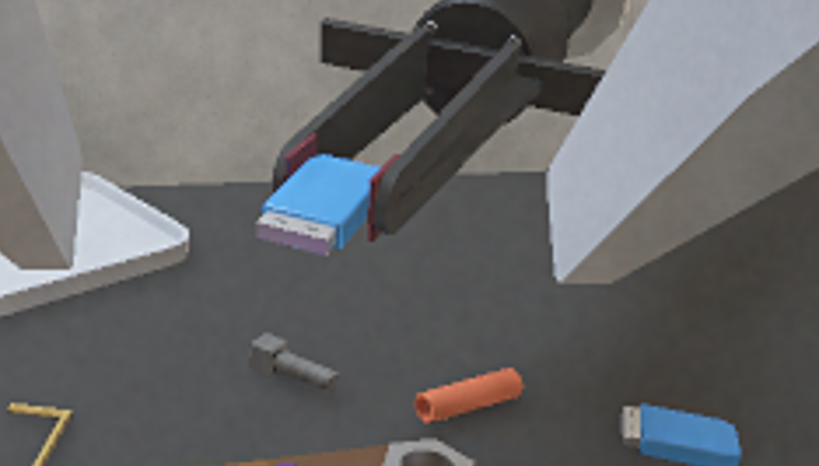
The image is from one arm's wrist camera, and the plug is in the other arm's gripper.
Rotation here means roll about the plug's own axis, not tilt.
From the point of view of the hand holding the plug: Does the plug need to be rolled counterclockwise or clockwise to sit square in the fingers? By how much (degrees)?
0°
